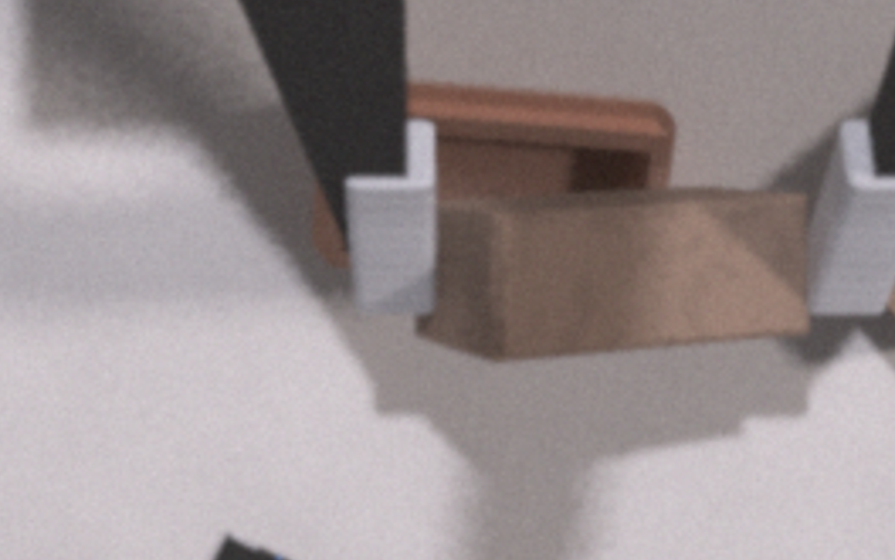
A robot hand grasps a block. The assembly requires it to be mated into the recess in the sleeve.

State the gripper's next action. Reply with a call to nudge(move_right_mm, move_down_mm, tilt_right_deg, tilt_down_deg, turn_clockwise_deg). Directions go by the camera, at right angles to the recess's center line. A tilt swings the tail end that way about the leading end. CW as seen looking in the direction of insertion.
nudge(-6.3, -2.3, -20, 10, 5)
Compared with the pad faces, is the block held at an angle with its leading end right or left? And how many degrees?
21° left
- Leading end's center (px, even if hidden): [559, 258]
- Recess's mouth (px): [496, 201]
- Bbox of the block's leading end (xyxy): [416, 193, 694, 327]
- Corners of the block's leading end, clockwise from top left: [416, 210], [692, 193], [694, 304], [420, 327]
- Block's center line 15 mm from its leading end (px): [618, 269]
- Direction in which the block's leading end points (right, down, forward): [-0.36, -0.09, 0.93]
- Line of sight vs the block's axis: 25°
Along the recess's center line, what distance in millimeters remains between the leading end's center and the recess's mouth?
Unclear from nearly end-on: about 0 to 23 mm. A side view would help.
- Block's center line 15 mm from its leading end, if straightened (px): [571, 295]
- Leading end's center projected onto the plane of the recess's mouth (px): [547, 219]
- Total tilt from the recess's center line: 22°
